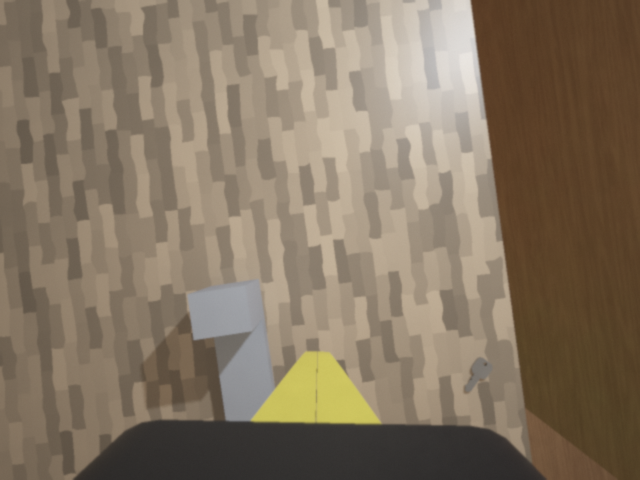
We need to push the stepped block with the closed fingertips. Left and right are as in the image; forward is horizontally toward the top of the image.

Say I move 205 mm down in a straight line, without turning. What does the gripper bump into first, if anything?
Nothing
